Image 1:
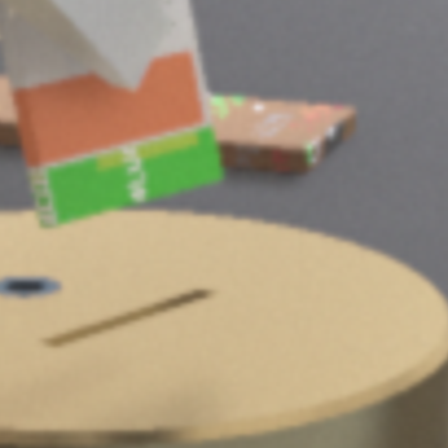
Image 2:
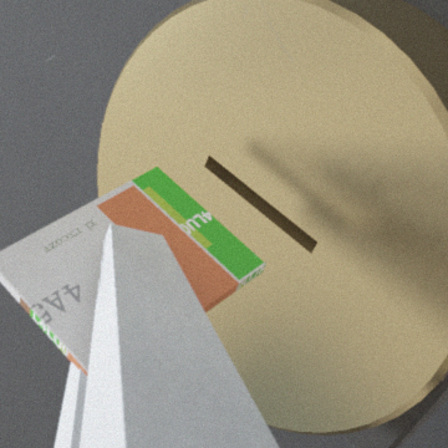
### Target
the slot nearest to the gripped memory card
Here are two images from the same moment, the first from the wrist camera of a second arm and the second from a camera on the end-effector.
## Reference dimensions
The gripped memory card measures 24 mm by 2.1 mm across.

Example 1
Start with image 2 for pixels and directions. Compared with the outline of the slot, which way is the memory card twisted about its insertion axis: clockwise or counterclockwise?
It's twisted clockwise.
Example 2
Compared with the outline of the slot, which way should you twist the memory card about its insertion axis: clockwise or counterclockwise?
Twist it counterclockwise.
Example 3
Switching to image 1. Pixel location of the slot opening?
[130, 317]
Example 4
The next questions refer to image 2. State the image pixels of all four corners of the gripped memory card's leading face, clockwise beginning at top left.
[158, 165], [267, 263], [263, 271], [156, 174]
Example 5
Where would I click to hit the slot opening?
[258, 202]
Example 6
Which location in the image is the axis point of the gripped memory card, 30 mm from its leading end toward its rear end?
[51, 314]
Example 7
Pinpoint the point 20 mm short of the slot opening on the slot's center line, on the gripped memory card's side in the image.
[177, 234]
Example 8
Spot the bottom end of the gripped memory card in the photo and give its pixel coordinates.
[208, 216]
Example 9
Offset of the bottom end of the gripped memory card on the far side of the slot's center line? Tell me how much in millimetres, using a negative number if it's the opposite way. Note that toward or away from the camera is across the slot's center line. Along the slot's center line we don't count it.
0
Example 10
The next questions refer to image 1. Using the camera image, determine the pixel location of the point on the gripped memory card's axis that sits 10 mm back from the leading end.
[114, 104]
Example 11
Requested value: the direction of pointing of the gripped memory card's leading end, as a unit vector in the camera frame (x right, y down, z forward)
[0.17, 0.94, 0.30]
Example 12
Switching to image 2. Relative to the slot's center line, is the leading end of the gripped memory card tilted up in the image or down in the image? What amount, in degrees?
up, 9 degrees
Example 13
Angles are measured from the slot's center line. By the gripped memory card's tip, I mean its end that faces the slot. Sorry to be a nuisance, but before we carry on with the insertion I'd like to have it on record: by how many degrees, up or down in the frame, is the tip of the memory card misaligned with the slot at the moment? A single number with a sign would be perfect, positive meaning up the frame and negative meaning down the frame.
+9°
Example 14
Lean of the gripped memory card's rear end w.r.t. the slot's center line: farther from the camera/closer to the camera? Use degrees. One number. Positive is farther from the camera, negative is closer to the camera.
12
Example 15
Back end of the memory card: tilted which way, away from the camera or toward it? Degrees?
Away from the camera, 12°
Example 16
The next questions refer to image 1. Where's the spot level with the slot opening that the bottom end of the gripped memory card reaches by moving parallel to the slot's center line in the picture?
[136, 315]
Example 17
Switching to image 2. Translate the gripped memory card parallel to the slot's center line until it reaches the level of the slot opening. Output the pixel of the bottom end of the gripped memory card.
[254, 199]
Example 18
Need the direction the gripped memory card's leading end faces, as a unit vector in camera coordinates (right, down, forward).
[0.74, -0.45, 0.50]
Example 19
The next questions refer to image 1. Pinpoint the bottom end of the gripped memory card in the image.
[134, 203]
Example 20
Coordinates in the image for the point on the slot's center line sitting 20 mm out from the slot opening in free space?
[126, 124]
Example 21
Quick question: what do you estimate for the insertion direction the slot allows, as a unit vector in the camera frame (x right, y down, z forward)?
[-0.03, 0.89, 0.45]
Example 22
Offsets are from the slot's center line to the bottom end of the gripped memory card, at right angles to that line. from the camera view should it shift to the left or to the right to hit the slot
to the left
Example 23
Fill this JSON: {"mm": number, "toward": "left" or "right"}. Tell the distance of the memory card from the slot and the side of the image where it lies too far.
{"mm": 1, "toward": "right"}
